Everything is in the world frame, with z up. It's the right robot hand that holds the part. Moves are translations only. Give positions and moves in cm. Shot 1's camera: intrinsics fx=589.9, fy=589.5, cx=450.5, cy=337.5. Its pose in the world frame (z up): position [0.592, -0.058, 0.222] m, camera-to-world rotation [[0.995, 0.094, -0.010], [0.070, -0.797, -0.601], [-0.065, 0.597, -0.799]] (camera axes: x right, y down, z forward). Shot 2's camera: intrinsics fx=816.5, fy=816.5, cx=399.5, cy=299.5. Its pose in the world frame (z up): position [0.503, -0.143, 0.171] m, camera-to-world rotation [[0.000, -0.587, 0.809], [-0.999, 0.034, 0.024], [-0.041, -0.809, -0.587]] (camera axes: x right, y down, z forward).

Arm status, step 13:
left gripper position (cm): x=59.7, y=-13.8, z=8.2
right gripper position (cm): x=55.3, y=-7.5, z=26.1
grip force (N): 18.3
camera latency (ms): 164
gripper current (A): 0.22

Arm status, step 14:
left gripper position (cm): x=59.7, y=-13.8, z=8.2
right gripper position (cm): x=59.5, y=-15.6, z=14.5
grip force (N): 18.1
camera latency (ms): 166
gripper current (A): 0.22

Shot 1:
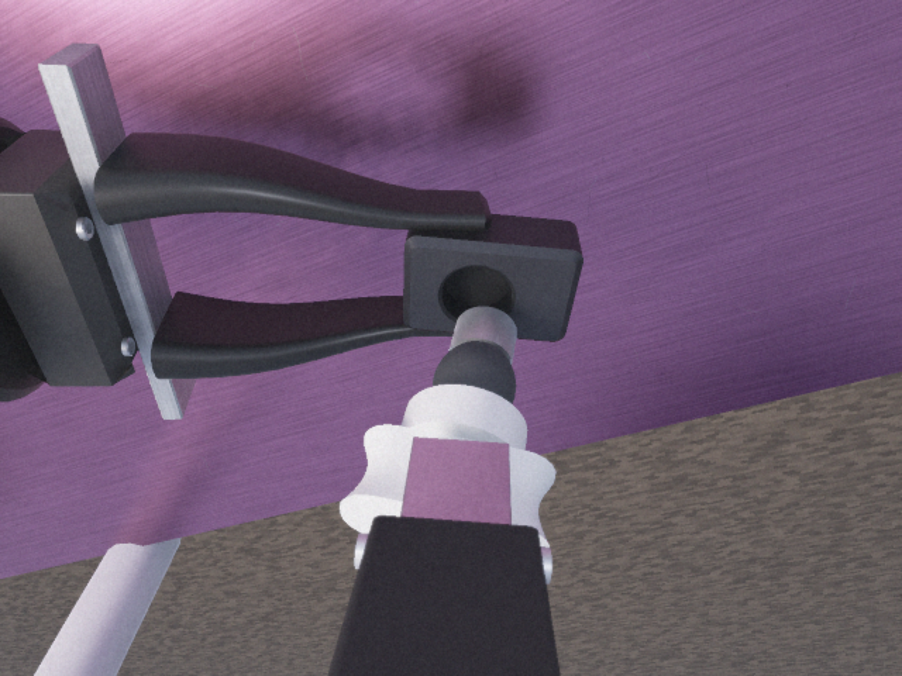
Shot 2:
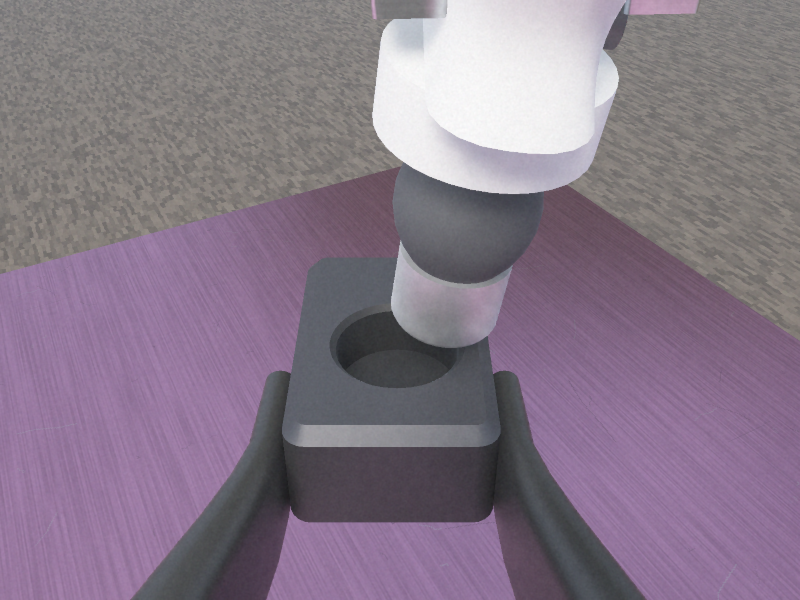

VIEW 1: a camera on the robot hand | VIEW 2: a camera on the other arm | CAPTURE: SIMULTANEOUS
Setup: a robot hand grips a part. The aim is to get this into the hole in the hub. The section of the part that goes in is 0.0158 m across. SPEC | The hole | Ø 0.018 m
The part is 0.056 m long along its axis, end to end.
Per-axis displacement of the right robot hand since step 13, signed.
x=4.2, y=-8.1, z=-11.6
